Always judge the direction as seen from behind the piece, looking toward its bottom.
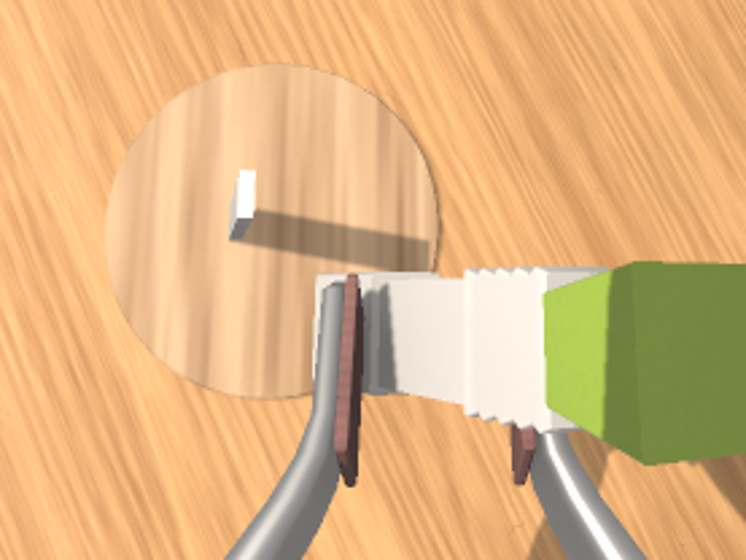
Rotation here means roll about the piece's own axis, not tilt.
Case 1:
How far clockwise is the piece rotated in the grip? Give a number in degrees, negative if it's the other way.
0
